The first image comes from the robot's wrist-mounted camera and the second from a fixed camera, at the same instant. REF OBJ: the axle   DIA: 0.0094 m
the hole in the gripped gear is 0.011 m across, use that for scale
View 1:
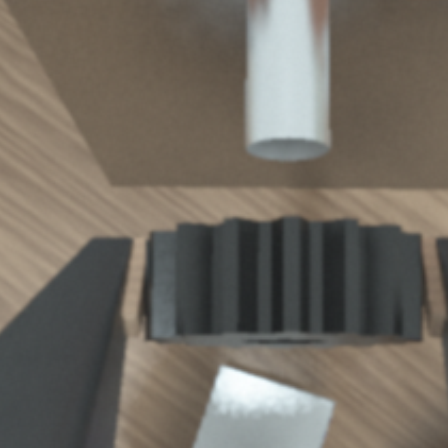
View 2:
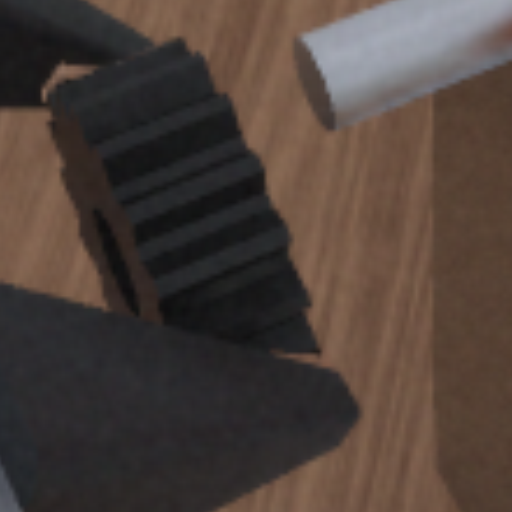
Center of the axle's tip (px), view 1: (287, 149)
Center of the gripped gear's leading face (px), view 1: (284, 240)
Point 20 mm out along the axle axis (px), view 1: (287, 322)
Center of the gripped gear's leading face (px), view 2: (242, 209)
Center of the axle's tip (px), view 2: (313, 85)
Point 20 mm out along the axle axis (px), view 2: (113, 164)
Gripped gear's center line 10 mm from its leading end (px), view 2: (145, 250)
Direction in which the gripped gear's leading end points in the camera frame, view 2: [0.89, -0.33, 0.33]
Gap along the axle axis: 8.0 mm
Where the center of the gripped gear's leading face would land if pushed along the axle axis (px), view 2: (319, 178)
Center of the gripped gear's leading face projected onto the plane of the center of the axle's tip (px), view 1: (284, 179)
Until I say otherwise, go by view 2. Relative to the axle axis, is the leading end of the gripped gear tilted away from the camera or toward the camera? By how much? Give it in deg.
1.0 degrees toward
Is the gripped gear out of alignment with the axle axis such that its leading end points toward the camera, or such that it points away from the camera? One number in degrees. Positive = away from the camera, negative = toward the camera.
-1.0
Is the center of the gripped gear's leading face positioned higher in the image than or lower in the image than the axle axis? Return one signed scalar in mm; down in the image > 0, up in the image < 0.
8.3
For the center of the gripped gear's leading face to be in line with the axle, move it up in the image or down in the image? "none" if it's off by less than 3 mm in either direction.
Up
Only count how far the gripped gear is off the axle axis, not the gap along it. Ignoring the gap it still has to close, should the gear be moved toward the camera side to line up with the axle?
Yes
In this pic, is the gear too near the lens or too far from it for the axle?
Too far
